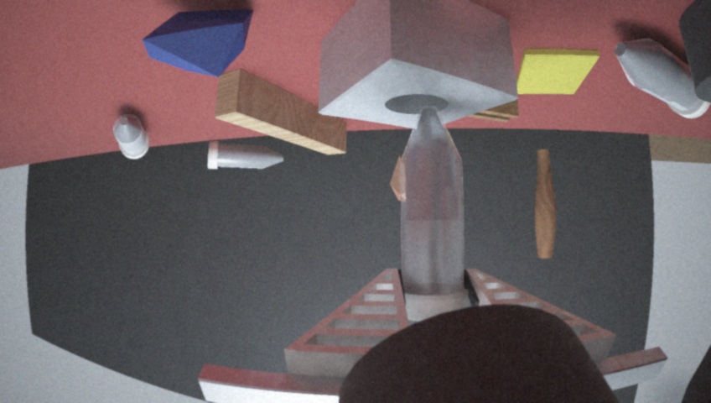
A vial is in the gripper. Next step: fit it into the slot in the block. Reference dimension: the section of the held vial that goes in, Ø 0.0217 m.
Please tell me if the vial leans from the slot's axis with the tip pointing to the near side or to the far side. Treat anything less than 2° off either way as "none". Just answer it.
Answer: none
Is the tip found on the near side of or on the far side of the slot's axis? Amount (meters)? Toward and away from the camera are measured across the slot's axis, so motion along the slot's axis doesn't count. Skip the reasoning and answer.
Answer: 0.0015 m to the near side
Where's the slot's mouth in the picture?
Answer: (416,105)
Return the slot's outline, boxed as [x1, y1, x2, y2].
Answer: [384, 94, 448, 114]
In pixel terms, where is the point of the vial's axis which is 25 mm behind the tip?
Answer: (431,176)
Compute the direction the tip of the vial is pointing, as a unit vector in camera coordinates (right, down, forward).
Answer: [-0.01, -1.00, 0.06]
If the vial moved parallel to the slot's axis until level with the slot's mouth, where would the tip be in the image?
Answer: (428,103)
